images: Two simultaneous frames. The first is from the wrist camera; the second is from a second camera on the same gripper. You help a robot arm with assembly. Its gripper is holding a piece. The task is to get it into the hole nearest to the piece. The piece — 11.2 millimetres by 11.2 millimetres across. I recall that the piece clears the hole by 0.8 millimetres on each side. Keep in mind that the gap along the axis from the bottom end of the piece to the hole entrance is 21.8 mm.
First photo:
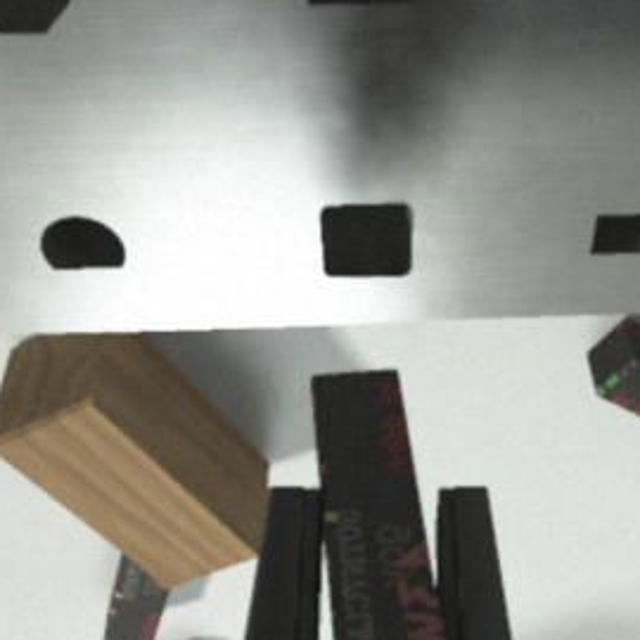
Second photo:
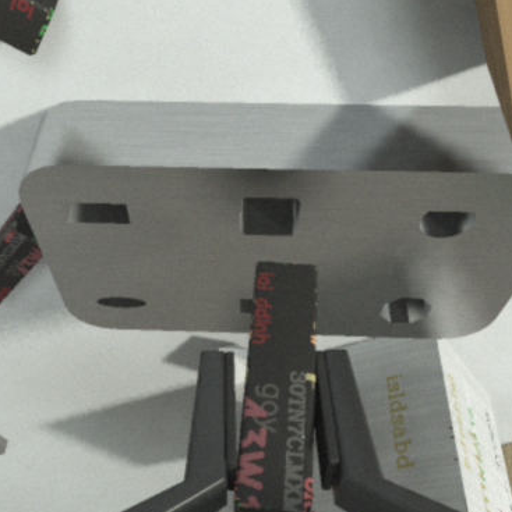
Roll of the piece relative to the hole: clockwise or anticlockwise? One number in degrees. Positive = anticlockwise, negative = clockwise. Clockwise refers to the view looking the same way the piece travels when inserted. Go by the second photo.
0

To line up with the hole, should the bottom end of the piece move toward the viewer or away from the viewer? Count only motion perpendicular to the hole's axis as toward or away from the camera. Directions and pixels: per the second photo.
Away

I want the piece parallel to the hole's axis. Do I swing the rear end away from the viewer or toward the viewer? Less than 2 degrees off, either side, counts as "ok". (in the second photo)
ok
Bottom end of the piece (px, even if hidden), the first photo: (355, 397)
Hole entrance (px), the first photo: (366, 242)
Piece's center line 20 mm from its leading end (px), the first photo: (370, 521)
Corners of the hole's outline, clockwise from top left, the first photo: (318, 205), (413, 202), (412, 276), (322, 279)
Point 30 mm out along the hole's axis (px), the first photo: (375, 399)
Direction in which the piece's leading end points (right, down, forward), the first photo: [-0.11, -0.74, 0.66]
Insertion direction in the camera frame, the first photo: [-0.05, -0.74, 0.67]
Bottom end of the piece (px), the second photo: (284, 277)
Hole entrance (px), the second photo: (269, 217)
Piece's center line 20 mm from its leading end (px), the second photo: (279, 373)
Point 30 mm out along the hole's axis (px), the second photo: (270, 335)
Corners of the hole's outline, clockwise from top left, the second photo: (241, 197), (301, 198), (295, 236), (240, 234)
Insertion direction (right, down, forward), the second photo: [0.04, -0.83, 0.56]
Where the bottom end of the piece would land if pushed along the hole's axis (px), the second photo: (283, 192)
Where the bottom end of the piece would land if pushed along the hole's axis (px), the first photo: (351, 287)

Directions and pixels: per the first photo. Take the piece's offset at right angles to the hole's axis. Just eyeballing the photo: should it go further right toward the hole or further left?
It should go further right.

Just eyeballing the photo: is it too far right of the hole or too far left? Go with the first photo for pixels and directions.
It's too far left.
